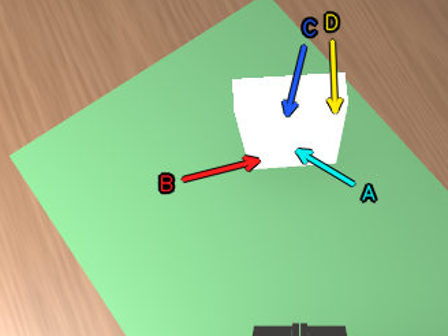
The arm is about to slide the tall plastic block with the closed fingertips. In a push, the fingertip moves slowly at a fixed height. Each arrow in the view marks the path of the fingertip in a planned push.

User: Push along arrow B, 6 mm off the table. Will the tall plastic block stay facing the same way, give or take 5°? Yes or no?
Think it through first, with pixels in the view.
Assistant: The push goes from [184, 179] to [257, 160].
In the view, it goes mostly right.
The center of mass is at [291, 127]. Projected to the push's height, it's at [292, 151].
The push's line passes through the center of mass.
Pushing right, through the center of mass, slides it with almost no turn.
Answer: Yes
